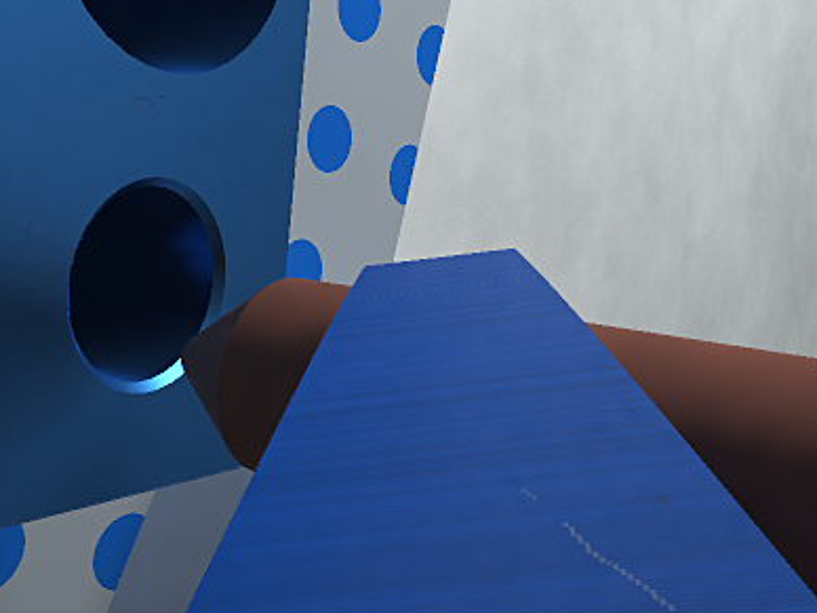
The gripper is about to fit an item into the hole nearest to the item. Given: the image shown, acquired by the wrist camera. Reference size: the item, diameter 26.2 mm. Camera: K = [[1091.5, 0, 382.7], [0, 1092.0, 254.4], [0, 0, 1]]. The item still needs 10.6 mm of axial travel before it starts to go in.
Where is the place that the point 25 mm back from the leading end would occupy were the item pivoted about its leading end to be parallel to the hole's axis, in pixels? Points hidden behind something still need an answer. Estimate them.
[339, 387]

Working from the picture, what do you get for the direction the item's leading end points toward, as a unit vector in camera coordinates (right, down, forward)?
[-0.84, -0.11, 0.54]

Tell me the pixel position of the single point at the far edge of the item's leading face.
[208, 358]

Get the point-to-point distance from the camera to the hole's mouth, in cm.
16.3 cm

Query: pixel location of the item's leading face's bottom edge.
[191, 376]

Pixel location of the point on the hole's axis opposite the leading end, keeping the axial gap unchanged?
[206, 295]

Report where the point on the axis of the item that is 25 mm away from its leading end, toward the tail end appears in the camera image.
[340, 387]

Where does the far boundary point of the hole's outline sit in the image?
[216, 300]

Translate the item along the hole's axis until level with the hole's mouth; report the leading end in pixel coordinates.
[141, 344]

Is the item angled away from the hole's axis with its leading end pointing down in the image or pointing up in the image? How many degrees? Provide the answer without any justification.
0°

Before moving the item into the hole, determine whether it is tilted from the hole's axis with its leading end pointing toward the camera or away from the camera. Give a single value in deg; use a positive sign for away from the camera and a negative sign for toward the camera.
0

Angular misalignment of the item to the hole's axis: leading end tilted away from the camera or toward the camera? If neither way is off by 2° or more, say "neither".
neither

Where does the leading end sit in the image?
[195, 356]
